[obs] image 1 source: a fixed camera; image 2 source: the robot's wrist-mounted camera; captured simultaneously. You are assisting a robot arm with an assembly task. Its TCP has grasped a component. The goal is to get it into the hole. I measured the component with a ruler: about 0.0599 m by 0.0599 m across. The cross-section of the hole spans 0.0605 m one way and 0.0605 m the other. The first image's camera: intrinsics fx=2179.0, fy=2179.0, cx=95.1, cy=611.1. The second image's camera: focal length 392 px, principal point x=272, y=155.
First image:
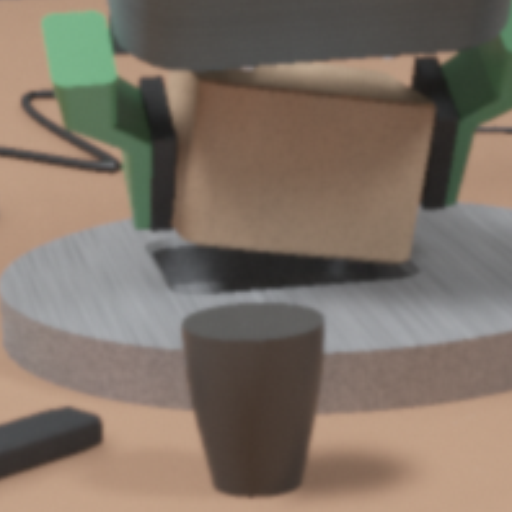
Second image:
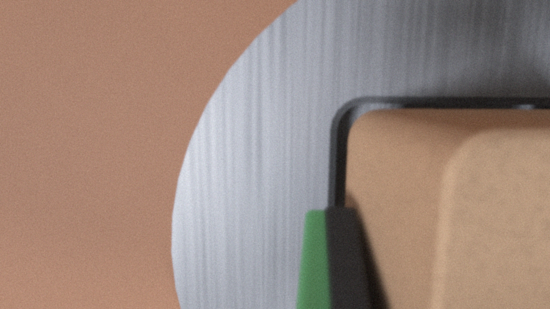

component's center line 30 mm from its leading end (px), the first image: x=293, y=114
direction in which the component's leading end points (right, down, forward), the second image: [-0.12, -0.18, 0.98]
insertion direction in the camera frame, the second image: [0.06, -0.19, 0.98]
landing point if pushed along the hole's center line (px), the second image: x=451, y=222
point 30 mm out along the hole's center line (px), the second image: x=515, y=279
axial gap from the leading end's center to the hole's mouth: 8 mm
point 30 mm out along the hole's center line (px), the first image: x=274, y=143
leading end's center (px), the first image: x=276, y=229
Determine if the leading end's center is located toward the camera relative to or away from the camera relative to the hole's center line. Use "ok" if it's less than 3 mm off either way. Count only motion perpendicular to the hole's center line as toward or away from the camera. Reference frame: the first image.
ok
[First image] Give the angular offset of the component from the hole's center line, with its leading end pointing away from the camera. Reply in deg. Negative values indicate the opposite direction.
-2.1
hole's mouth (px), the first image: x=277, y=257
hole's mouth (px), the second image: x=452, y=222
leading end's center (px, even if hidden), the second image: x=463, y=234
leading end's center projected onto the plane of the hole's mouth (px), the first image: x=277, y=258
